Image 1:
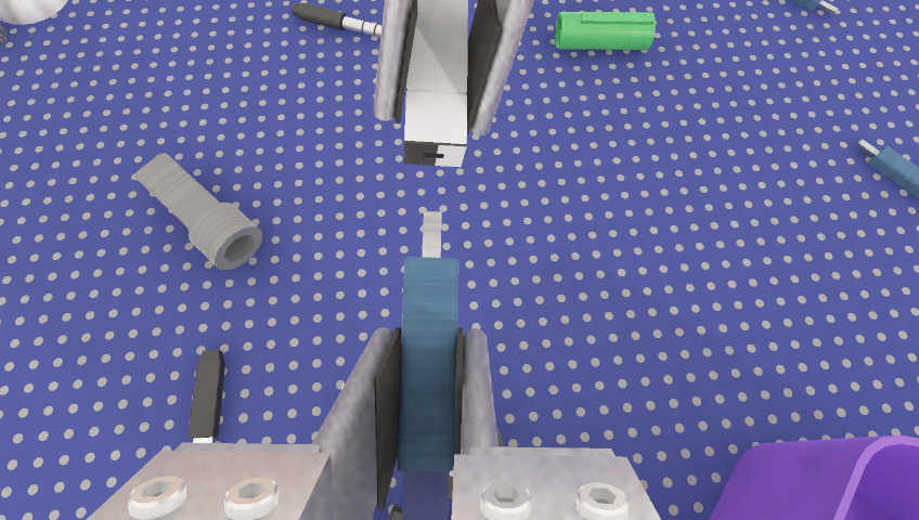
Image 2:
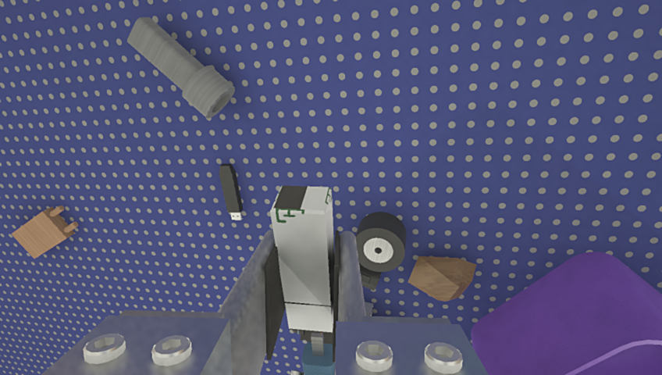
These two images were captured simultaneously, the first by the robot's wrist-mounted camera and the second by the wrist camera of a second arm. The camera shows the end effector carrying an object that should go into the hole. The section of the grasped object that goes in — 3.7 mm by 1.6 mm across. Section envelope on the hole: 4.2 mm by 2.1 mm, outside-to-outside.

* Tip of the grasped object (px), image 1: (432, 212)
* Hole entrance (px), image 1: (434, 155)
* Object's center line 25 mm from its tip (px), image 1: (429, 332)
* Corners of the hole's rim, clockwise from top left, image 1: (424, 152), (444, 154), (443, 158), (423, 157)
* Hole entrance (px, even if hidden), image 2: (313, 316)
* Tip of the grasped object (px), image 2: (317, 334)
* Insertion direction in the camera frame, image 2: [-0.04, -0.83, -0.56]
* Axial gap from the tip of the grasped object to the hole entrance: 12 mm
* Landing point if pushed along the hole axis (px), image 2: (314, 310)
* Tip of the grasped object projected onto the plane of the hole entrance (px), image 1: (433, 159)
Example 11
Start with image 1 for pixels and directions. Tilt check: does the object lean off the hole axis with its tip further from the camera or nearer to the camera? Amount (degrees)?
0.0 deg
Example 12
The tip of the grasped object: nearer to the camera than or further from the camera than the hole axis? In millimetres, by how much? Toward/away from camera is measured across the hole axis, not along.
2 mm further
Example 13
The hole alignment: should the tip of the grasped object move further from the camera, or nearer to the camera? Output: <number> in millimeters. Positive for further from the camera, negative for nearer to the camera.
-2
